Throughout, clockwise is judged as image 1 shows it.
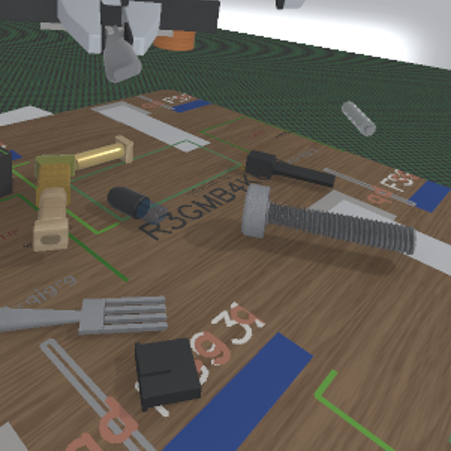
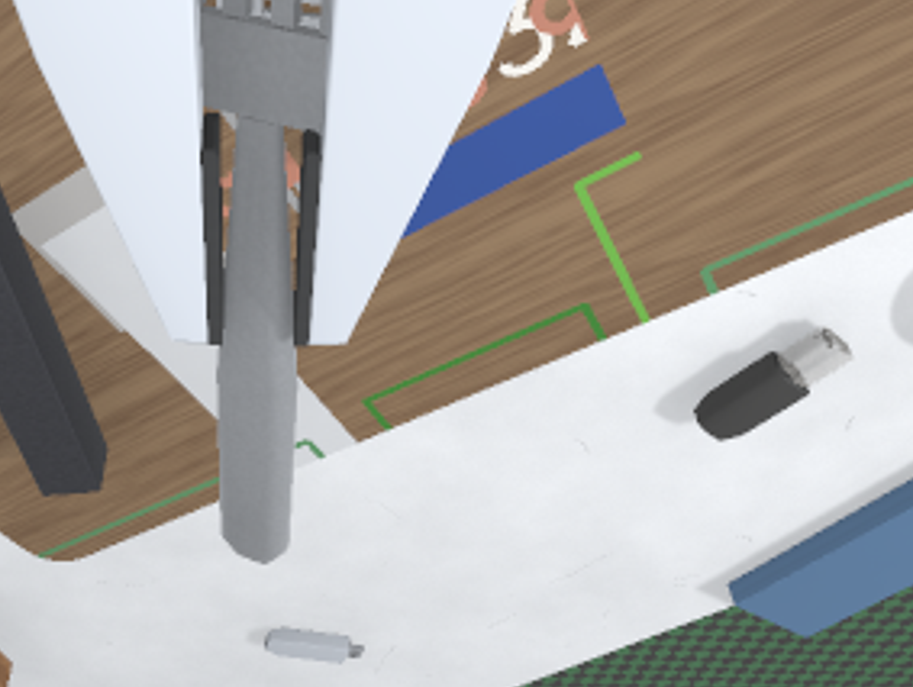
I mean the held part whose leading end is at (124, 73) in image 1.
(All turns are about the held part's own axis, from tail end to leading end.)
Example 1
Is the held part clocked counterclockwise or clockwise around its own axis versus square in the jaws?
Counterclockwise
